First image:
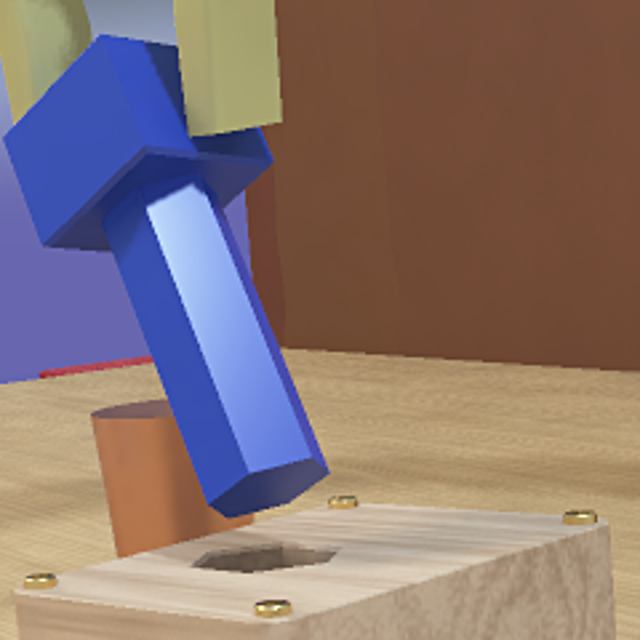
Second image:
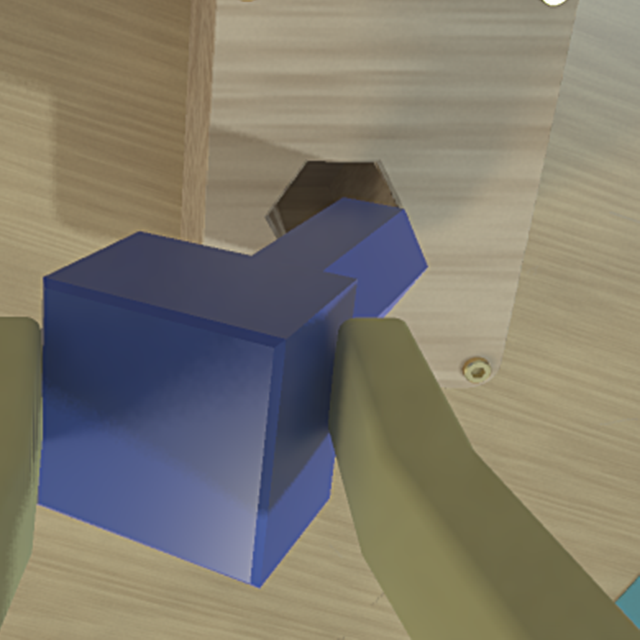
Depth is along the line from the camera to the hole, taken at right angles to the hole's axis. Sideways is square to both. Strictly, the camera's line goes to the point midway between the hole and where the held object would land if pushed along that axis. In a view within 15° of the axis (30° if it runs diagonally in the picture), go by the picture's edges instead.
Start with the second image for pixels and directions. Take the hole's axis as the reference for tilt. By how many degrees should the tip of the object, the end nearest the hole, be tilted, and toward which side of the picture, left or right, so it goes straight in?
23° to the left

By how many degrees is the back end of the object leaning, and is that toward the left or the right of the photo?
23°, toward the left.

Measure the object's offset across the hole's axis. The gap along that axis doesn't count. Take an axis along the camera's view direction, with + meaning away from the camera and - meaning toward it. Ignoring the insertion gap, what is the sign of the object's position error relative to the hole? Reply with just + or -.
+

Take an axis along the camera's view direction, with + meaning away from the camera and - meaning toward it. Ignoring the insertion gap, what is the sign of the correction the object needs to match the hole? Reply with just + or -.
-

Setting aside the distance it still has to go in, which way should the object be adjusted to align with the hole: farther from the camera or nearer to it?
Nearer

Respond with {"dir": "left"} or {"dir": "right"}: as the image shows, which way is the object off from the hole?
{"dir": "right"}

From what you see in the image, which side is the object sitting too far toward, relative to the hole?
The right

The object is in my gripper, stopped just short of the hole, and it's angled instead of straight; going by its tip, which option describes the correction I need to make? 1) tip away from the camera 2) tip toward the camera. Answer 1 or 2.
2

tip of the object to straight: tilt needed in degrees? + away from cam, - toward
-24°

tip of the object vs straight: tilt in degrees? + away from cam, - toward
+24°
